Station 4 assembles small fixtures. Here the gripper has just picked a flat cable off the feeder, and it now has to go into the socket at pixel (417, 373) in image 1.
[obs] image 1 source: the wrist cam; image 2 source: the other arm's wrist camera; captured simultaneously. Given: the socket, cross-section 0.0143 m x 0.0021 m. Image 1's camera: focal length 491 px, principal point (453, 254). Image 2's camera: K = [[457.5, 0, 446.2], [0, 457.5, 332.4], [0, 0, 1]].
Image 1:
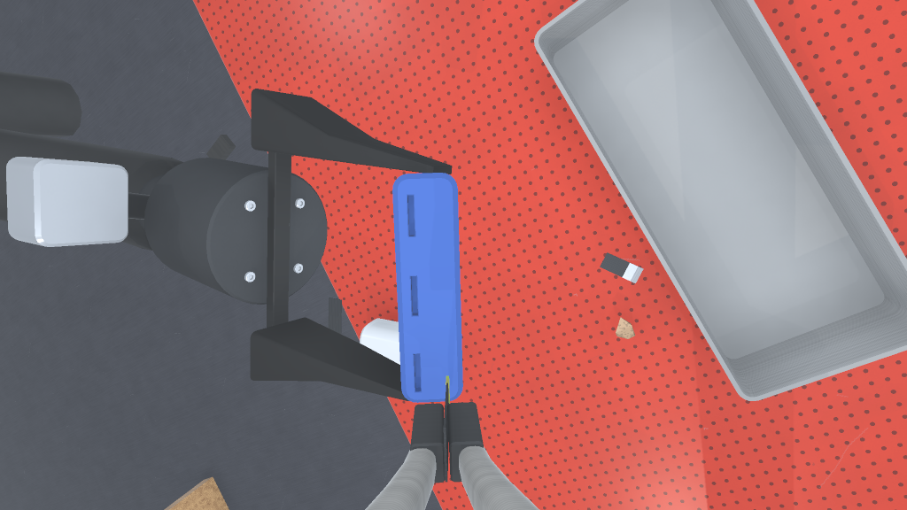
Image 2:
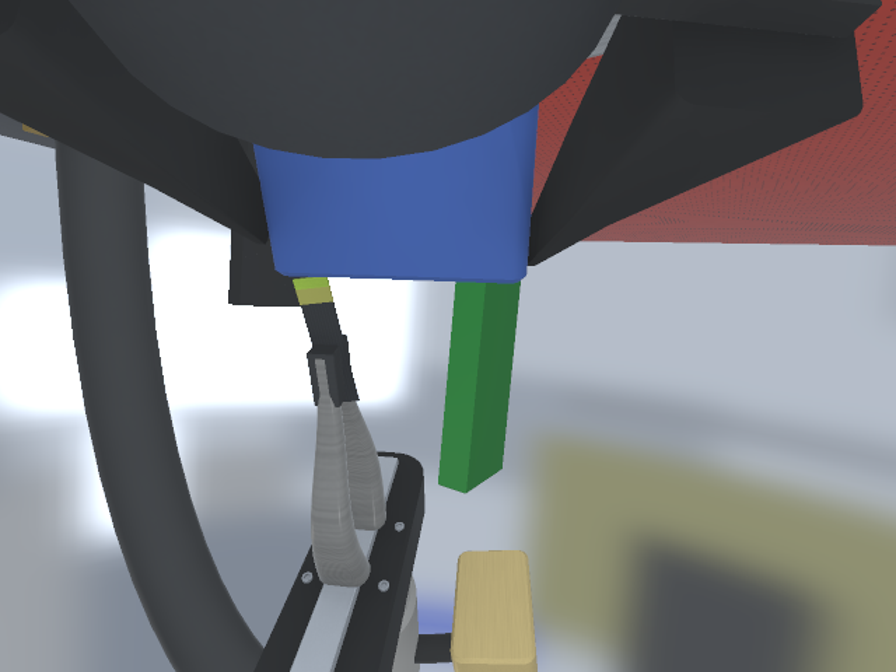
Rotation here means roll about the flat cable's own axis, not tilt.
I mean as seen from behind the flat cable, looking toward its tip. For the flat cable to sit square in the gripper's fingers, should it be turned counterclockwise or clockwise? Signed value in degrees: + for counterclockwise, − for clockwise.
0

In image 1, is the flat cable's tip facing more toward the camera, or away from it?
away
